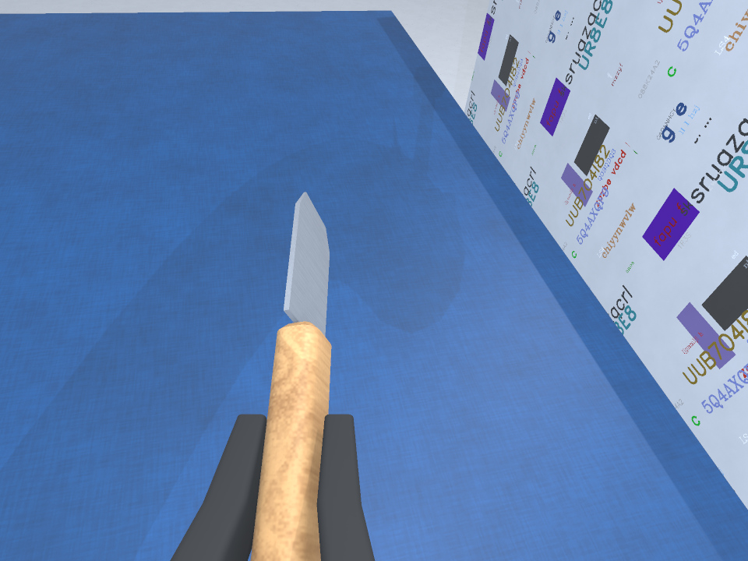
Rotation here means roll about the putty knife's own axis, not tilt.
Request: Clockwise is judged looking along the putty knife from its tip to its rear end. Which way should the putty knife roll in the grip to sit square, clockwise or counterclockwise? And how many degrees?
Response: 16° counterclockwise
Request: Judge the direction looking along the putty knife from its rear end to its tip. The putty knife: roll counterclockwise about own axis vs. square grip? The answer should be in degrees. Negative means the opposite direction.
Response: +16
